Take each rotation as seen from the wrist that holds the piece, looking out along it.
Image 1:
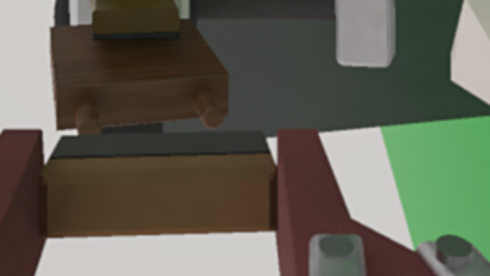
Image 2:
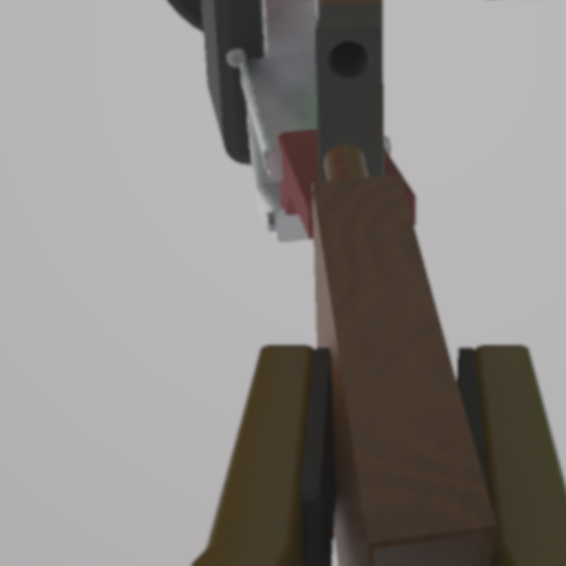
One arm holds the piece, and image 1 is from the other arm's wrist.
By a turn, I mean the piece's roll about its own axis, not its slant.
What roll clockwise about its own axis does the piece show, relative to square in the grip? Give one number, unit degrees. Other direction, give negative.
+1
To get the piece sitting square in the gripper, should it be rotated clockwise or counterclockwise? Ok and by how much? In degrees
1° counterclockwise
